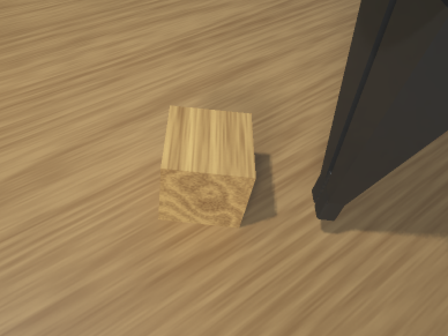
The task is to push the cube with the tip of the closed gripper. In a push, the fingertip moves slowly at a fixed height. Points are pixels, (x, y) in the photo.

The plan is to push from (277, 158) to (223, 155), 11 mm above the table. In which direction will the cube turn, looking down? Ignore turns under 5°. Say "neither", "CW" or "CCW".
CCW
